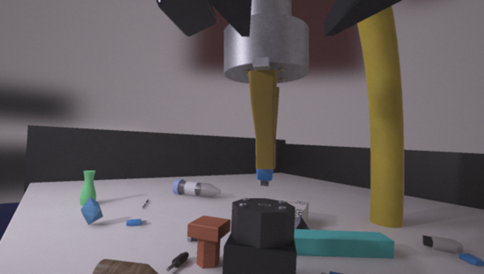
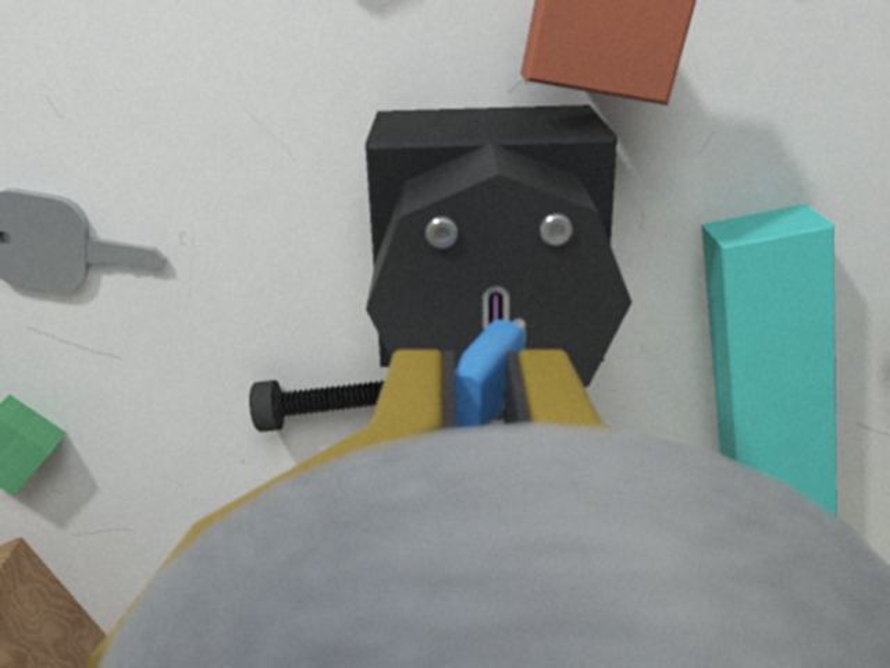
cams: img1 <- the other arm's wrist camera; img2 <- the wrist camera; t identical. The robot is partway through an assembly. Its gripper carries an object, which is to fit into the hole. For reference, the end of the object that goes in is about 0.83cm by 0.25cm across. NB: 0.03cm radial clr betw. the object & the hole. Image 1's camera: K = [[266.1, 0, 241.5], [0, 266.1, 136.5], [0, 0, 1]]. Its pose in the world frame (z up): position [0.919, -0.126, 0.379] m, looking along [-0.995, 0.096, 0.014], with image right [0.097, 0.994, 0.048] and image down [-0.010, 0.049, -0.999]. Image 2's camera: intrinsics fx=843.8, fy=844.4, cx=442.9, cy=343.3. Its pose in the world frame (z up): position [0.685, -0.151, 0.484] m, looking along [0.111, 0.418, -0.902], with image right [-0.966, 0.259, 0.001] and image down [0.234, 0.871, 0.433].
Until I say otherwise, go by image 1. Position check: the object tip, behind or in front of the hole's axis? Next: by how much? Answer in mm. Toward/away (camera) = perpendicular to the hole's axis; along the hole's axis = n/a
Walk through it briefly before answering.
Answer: Image 1: tip at x=264, y=185, hole at x=264, y=204
Image 2: tip at x=519, y=338, hole at x=495, y=311
Let g be the gap along the axis, d the offset away from image 1's camera, and s the offset to the right in image 1
s ≈ -1.3 mm
In image 1 it looks 16.5 mm out along the axis: 0.97 g + 0.23 d = 16.5
In image 2 it looks 3.6 mm across the axis (right is positive): 1.0 d - 0.09 s = 3.6
Solving: g = 16.2 mm, d = 3.5 mm
Answer: behind, 3.5 mm
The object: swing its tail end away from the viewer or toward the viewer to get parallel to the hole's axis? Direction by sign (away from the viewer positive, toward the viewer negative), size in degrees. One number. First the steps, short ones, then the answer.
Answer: If it were straight, the object would be seen about 81° from end-on
It's seen about 56° from end-on
Its tail end leans 81 - 56 = 25° toward the viewer, so its tip points away from the viewer
Answer: 25
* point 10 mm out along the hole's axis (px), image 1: x=265, y=193
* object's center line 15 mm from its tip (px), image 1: x=264, y=170
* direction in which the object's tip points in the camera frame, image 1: [0.00, 0.92, 0.40]
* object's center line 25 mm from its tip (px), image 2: x=467, y=401
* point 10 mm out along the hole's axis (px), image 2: x=498, y=332
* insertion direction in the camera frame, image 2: [0.00, -0.43, 0.90]
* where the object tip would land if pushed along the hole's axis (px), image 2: x=512, y=304
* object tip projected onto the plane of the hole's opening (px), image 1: x=263, y=203
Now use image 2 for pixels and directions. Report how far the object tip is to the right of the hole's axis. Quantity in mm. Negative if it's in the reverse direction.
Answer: 3.7
